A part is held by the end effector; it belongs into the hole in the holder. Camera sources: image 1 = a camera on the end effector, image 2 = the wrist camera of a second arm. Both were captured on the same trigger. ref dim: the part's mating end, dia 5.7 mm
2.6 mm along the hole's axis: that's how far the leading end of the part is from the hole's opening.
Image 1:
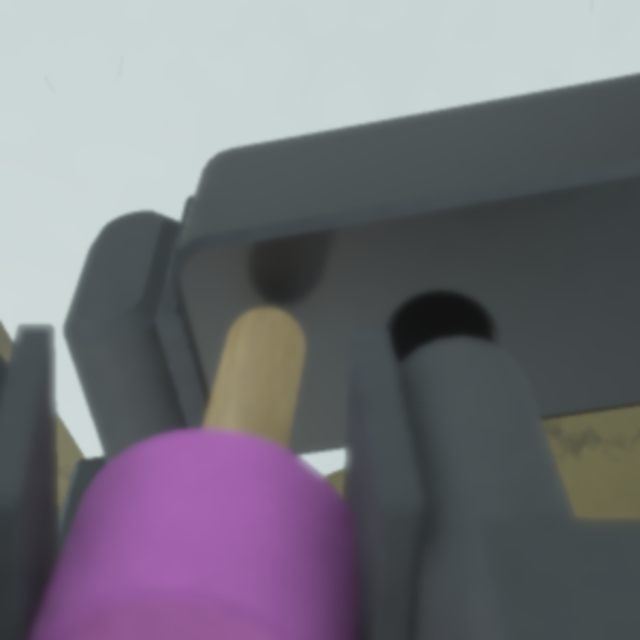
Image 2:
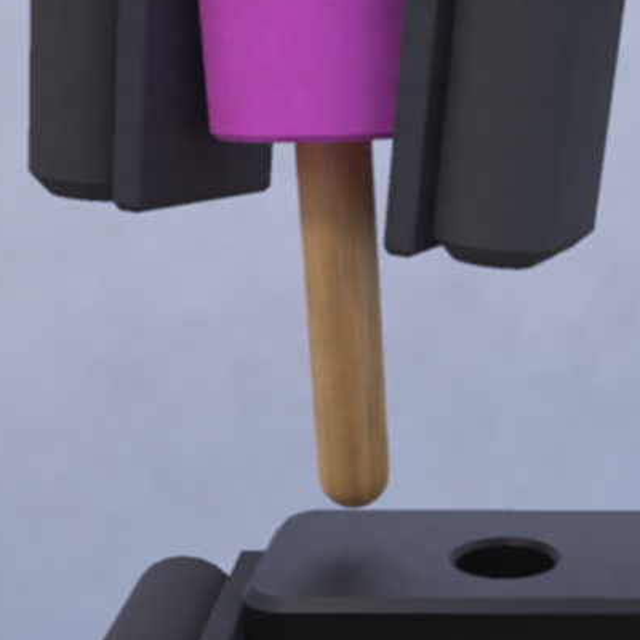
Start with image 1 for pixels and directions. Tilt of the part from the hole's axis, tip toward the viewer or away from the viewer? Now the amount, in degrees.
0°

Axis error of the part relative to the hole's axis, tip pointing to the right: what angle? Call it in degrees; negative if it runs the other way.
1

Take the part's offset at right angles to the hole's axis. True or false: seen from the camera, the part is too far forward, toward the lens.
True

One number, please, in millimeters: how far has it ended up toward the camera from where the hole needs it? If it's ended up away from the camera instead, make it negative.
+1.0 mm
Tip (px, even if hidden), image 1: (270, 329)
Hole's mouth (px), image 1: (441, 341)
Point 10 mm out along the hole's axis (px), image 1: (441, 407)
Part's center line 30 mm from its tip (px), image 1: (215, 562)
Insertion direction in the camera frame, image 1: [0.13, -0.39, 0.91]
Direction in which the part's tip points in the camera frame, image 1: [0.15, -0.39, 0.91]
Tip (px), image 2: (355, 505)
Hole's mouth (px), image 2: (505, 557)
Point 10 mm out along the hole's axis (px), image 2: (504, 432)
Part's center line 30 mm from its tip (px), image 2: (332, 118)
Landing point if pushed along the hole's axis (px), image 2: (357, 535)
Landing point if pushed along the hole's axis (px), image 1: (273, 313)

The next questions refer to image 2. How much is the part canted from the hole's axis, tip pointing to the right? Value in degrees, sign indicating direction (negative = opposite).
1
